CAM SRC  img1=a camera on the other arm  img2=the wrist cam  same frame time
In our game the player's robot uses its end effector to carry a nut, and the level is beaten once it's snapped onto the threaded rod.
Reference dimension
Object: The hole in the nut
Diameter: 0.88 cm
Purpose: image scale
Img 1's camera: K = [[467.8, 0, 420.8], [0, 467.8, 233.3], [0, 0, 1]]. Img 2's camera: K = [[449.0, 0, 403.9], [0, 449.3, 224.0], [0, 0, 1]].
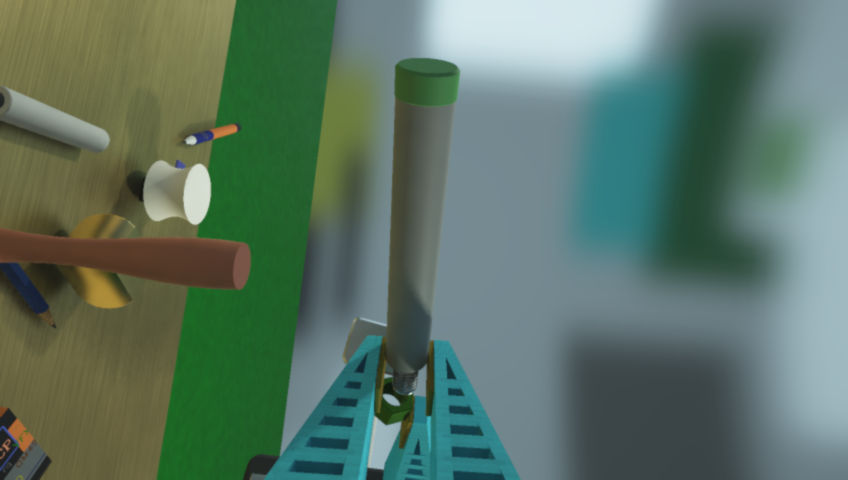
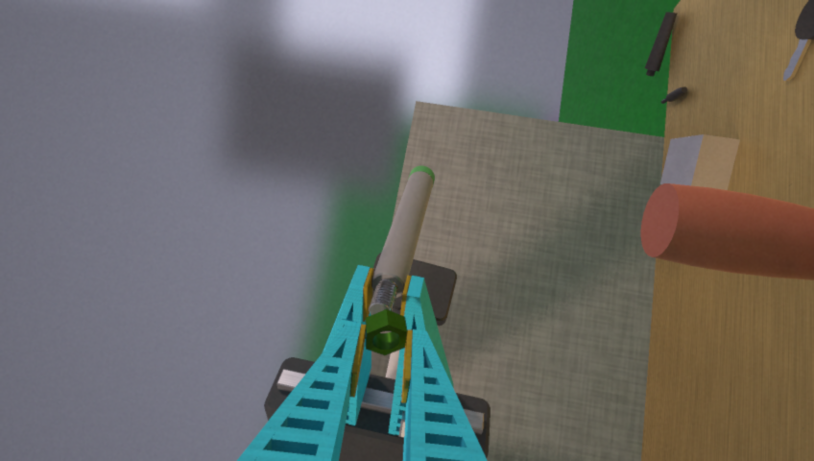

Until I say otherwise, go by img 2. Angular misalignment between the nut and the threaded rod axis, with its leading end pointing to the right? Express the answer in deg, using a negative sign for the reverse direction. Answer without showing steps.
-17
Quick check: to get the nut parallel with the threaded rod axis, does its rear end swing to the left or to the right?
Left
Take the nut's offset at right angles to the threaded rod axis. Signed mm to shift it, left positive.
3 mm
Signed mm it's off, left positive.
-3 mm
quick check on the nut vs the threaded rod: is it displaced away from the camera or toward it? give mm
toward the camera, 2 mm
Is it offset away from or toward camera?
Toward
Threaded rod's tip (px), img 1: [404, 385]
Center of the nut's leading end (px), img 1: [394, 393]
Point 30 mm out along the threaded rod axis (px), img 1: [400, 441]
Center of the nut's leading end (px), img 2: [384, 324]
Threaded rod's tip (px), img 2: [379, 311]
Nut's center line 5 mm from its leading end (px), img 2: [386, 336]
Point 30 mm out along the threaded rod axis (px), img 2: [356, 386]
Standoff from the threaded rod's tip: 6 mm
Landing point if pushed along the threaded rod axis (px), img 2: [388, 310]
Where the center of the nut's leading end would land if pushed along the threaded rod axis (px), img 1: [395, 380]
